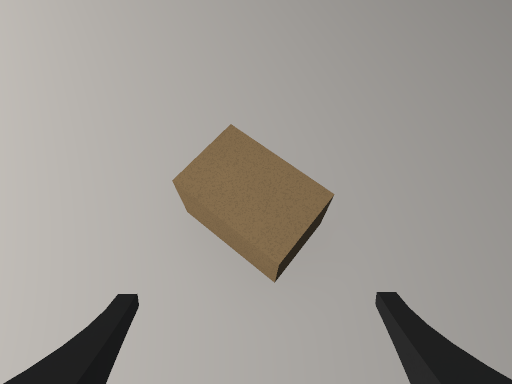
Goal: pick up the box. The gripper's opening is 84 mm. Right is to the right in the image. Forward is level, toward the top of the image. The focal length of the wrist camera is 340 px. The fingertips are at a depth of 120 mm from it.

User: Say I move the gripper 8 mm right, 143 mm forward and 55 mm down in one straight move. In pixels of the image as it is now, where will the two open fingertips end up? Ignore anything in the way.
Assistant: [206, 94] and [330, 93]

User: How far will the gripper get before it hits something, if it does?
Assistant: All the way

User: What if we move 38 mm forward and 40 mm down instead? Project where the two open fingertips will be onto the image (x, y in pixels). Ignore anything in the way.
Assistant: [174, 233] and [339, 232]

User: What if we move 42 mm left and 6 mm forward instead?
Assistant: [25, 281] and [258, 280]

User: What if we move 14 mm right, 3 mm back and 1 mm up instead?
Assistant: [177, 307] and [420, 306]

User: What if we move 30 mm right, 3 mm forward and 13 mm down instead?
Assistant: [225, 297] and [440, 296]

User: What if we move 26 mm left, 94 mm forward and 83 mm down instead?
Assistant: [158, 176] and [279, 176]

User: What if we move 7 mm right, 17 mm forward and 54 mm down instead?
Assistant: [189, 280] and [351, 279]
